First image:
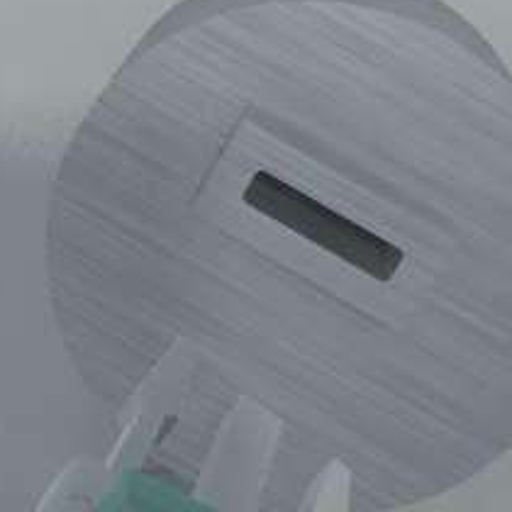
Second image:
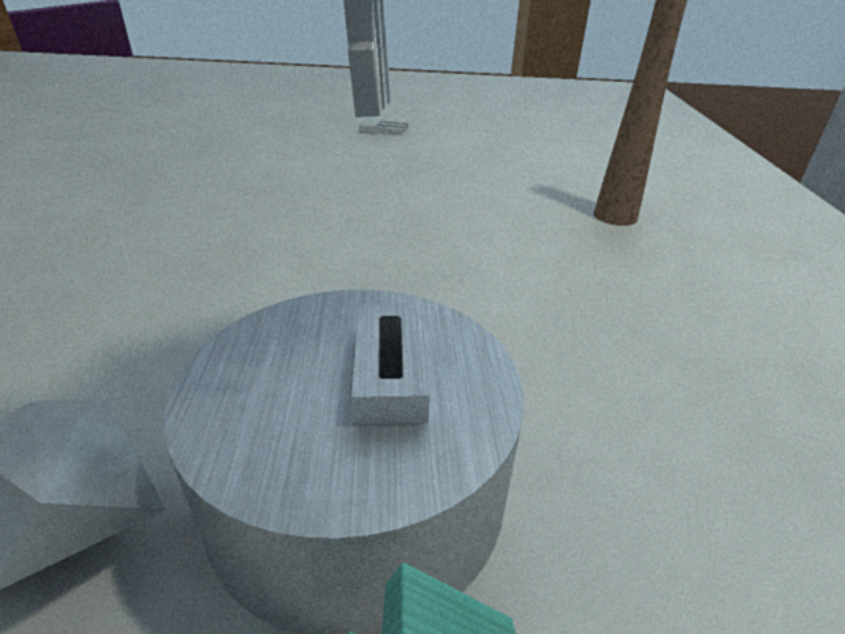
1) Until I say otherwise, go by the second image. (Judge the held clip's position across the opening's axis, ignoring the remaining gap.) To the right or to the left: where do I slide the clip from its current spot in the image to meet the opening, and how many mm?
To the right, 2.9 mm
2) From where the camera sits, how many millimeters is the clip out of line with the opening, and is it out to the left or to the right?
2.9 mm, to the left
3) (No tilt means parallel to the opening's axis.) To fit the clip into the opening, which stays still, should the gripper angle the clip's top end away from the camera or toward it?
Angle the top end 7 degrees toward the camera.
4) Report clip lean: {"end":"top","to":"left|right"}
{"end":"top","to":"left"}
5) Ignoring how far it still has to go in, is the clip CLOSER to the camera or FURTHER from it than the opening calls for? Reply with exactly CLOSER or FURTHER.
FURTHER
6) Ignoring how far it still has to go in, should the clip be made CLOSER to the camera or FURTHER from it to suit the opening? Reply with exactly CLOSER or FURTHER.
CLOSER
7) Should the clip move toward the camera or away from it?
toward
